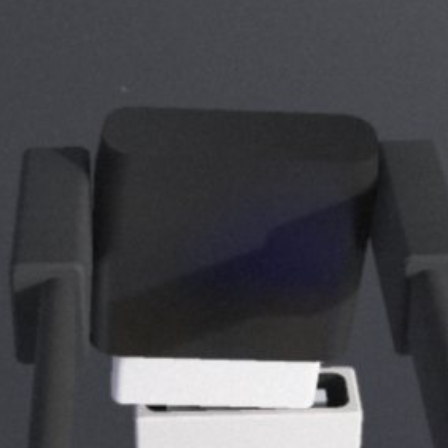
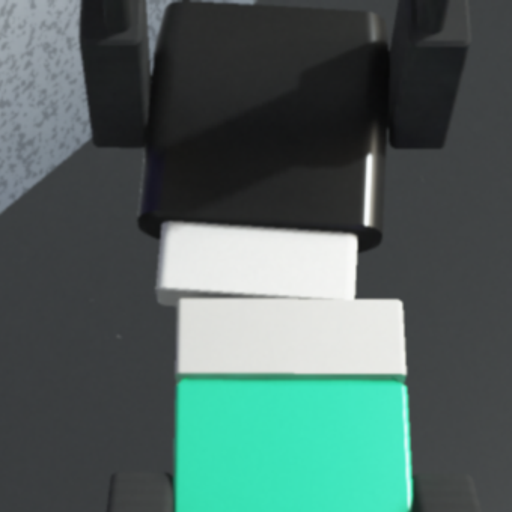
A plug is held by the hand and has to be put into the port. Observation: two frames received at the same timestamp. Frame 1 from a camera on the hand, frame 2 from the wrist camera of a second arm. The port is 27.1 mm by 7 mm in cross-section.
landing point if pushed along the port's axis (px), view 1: (212,396)
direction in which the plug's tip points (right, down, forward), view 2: [-0.08, 0.95, -0.30]
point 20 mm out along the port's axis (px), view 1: (248,271)
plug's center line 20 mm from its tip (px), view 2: (263,169)
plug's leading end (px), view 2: (254,303)
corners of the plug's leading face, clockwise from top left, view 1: (112,367), (309,372), (314,409), (111,404)
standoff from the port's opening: 1 mm
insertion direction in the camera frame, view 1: [0.01, 0.87, 0.49]
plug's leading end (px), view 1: (212,388)

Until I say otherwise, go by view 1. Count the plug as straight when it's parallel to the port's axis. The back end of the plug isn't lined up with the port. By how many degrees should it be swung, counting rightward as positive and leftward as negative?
-4°
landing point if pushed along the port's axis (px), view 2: (254,312)

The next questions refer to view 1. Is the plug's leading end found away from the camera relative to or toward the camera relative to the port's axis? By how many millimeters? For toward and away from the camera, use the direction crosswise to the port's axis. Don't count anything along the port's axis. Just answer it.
1 mm toward

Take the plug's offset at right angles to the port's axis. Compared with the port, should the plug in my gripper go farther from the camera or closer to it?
It should go farther from the camera.
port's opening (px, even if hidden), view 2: (288,314)
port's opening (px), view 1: (246,391)

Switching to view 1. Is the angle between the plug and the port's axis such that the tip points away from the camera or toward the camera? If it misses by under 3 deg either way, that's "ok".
away

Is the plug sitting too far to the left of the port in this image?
Yes

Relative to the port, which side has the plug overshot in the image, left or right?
Left
